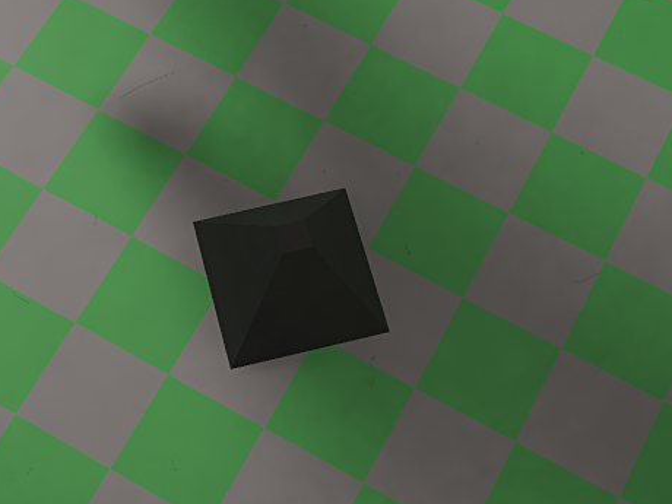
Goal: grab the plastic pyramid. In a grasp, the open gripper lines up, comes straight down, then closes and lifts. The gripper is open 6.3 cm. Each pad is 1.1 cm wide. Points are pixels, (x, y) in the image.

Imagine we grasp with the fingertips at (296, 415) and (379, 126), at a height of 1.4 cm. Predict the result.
It slips out of the fingers as they lift.
